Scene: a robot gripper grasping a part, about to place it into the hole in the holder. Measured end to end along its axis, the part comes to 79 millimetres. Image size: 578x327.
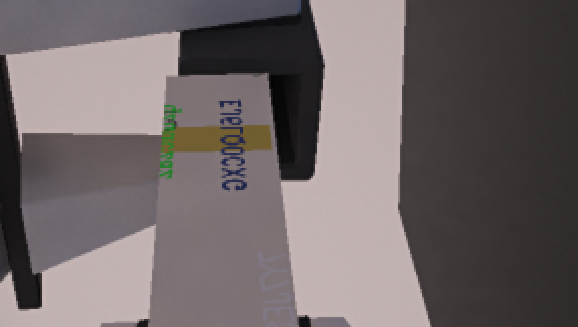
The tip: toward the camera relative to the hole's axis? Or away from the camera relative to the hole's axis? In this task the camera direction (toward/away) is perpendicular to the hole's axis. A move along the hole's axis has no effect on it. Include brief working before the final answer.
Tip at (218, 119), hole at (249, 123)
Gap along the axis ≈ 6.2 mm
Pushed straight in, it lands at (217, 104)
Its miss has a component of 20.6 px toward the camera
Scale that way ≈ 4.4 px/mm
Offset = 20.6 / 4.4 = 4.7 mm
Final answer: toward
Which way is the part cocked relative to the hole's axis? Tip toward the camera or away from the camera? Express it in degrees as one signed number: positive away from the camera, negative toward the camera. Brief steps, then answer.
Tip at (218, 119)
50 mm back along its center line: (222, 279)
If it were straight, that would be at (222, 279)
The difference has a component of 0.0 px away from the camera
At about 5.04 px/mm, that's 0.0 / 5.04 = 0.0 mm
Its back end leans asin(0.0 / 50) = 0° that way
Final answer: 0
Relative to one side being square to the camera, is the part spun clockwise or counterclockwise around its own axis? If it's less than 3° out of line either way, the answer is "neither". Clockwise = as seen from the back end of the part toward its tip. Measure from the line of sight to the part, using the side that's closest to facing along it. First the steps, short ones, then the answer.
Across its tip, its midline runs from (171, 120) to (264, 118)
Square to the camera, that would run from (171, 120) to (264, 118)
So it's rolled about 0°
Final answer: neither
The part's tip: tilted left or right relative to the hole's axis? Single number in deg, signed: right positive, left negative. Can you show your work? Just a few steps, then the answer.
Tip at (218, 119)
50 mm back along its center line: (222, 279)
If it were straight, that would be at (222, 279)
The difference has a component of 0.0 px right
At about 6.49 px/mm, that's 0.0 / 6.49 = 0.0 mm
Its back end leans asin(0.0 / 50) = 0° that way
Final answer: 0
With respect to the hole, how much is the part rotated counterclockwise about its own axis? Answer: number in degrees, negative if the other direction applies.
2
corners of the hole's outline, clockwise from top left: (200, 77), (302, 77), (295, 165), (200, 165)
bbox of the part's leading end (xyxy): [169, 74, 265, 160]
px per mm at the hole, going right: 4.8
